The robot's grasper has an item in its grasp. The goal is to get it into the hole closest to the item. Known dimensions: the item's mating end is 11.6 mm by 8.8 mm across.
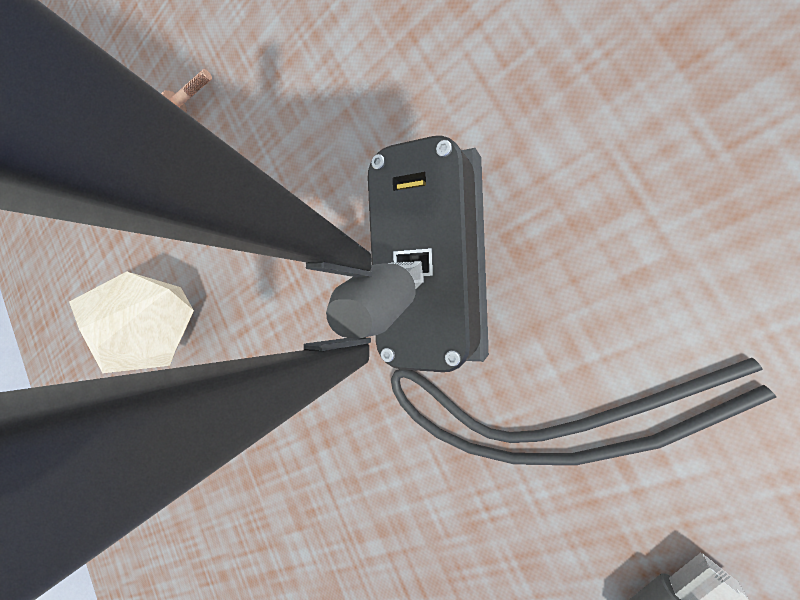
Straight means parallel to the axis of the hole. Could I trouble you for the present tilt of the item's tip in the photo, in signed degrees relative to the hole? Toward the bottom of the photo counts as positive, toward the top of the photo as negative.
-17°
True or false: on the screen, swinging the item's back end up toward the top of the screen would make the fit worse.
False
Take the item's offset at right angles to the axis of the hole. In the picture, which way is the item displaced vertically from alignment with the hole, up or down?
Down
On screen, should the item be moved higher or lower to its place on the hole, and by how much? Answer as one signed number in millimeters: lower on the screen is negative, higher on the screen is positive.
+2.8 mm
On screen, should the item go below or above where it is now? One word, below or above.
above
